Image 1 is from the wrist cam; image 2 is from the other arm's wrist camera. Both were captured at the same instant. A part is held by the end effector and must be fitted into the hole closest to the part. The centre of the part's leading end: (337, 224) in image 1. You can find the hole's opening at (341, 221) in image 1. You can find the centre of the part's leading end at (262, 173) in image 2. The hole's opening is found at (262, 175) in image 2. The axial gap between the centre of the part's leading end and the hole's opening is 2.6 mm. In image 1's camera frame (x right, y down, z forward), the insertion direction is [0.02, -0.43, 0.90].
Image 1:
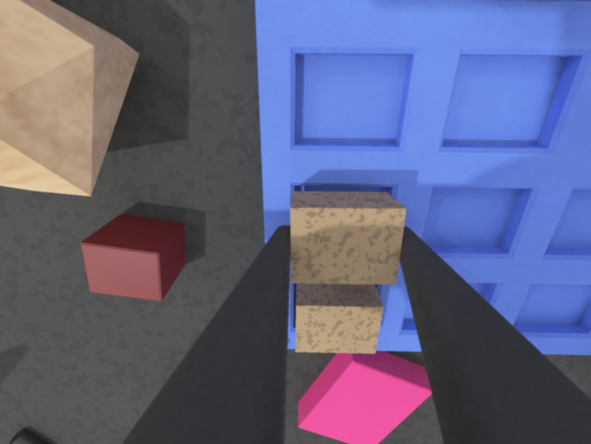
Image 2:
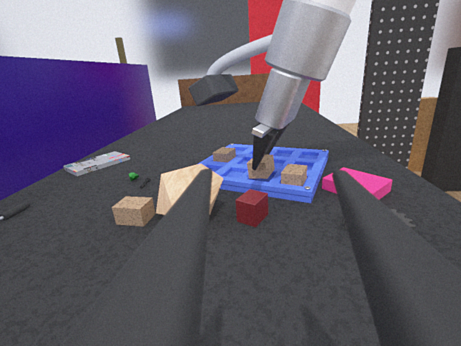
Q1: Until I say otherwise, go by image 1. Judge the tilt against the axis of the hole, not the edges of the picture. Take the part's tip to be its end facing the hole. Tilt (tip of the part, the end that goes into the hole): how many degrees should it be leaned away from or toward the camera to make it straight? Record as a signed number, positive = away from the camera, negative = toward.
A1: -6.0°
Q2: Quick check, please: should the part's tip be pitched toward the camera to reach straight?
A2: Yes
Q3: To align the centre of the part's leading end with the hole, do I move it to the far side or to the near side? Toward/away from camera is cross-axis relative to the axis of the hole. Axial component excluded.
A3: Far side
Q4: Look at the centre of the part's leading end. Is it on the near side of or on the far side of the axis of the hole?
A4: Near side
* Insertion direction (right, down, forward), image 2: [0.07, 0.93, 0.35]
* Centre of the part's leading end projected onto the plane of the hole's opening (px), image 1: (336, 221)
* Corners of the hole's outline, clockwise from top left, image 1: (294, 186), (394, 188), (383, 253), (293, 252)
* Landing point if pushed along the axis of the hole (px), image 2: (262, 175)
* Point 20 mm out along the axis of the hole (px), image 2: (262, 160)
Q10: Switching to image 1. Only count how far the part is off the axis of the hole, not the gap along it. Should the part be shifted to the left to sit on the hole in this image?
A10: No
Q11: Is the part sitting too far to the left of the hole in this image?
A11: Yes
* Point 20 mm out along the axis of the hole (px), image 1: (349, 249)
